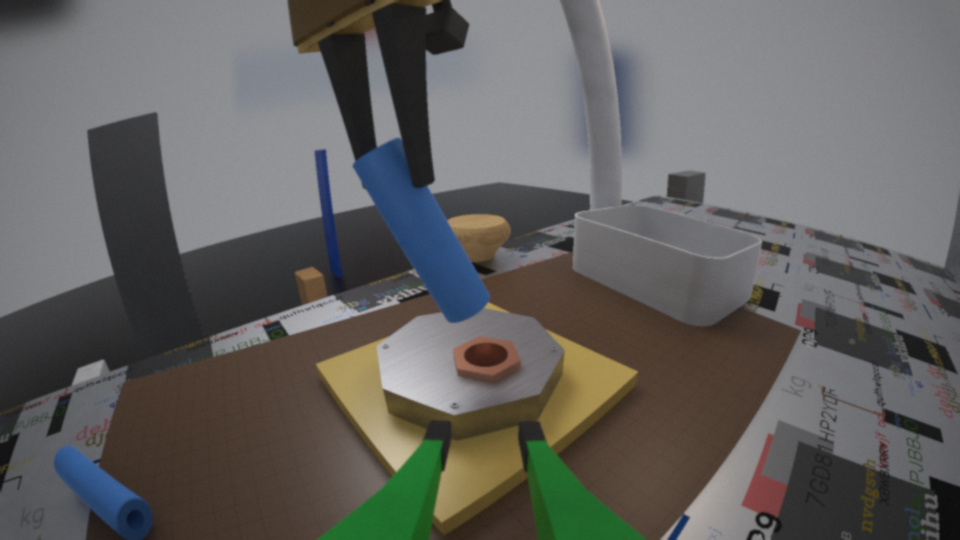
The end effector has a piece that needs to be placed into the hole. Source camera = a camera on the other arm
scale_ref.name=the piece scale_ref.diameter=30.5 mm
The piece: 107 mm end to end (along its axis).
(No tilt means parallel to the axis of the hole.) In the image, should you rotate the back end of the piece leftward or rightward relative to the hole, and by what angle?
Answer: Rightward, 26°
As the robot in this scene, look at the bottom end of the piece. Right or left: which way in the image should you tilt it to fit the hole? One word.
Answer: left
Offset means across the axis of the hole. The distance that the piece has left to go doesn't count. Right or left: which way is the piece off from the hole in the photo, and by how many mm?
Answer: Left, 10.2 mm
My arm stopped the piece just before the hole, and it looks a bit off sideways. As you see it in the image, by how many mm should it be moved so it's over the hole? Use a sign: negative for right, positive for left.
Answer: -10.2 mm
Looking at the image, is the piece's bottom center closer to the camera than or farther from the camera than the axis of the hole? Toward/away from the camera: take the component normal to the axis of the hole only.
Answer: closer
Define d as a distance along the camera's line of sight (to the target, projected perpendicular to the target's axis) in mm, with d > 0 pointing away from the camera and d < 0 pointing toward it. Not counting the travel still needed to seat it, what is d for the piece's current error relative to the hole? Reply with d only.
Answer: -12.9
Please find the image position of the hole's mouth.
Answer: [485, 354]
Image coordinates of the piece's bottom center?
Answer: [468, 307]
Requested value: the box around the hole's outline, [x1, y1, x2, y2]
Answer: [463, 342, 508, 367]
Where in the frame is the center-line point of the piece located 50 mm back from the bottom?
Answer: [426, 237]
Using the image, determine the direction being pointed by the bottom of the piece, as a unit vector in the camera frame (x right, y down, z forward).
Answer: [0.47, 0.82, 0.33]
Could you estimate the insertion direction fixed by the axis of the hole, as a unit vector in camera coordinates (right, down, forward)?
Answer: [0.04, 0.93, 0.36]
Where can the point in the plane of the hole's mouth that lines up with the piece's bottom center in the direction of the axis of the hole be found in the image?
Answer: [471, 365]
